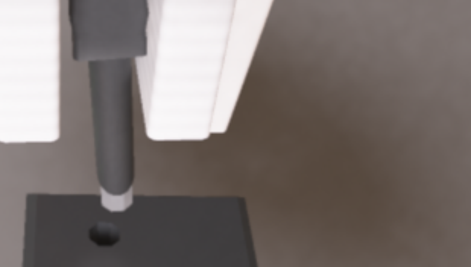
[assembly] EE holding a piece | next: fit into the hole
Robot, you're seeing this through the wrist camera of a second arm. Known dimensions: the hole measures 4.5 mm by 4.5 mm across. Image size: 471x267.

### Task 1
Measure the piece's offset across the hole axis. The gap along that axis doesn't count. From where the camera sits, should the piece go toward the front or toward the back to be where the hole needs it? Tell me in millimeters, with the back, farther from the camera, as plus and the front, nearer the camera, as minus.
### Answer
-1 mm
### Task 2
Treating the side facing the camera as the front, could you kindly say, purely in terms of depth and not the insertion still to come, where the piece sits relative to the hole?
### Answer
Behind it
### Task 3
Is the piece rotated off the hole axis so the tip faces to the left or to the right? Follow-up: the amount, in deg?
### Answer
6° right
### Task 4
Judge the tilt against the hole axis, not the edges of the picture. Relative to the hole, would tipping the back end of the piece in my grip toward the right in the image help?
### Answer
Yes
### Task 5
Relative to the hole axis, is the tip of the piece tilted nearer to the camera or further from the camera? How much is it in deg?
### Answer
1° nearer
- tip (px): (116, 200)
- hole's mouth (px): (104, 234)
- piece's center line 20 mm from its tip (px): (110, 83)
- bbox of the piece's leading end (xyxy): [101, 189, 132, 211]
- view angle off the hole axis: 40°
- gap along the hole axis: 6 mm
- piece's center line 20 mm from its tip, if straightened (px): (127, 86)
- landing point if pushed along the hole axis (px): (114, 229)
